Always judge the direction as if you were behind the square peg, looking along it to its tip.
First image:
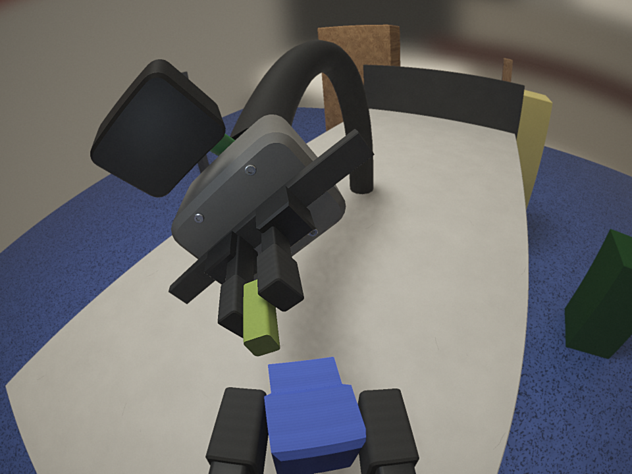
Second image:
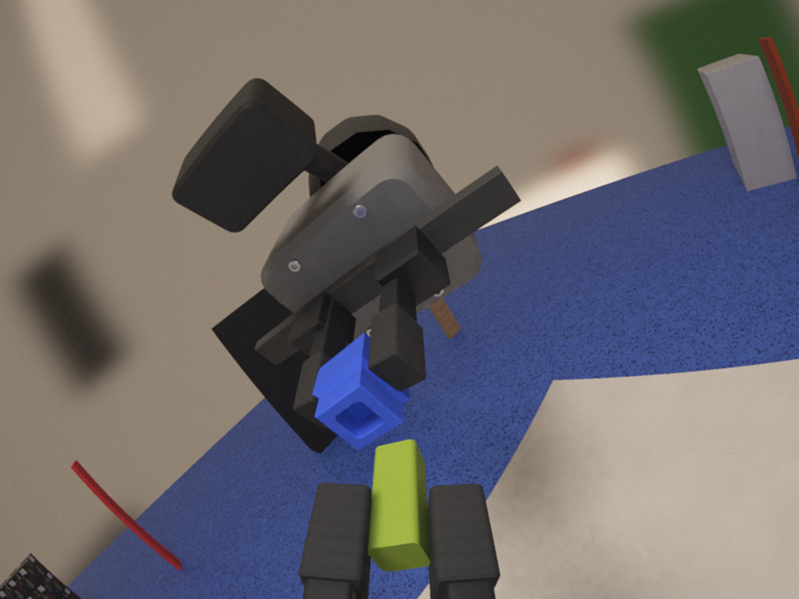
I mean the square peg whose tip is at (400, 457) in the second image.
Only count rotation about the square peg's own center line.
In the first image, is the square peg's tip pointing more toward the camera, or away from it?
toward

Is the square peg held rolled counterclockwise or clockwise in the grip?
counterclockwise

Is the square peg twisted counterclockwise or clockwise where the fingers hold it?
counterclockwise
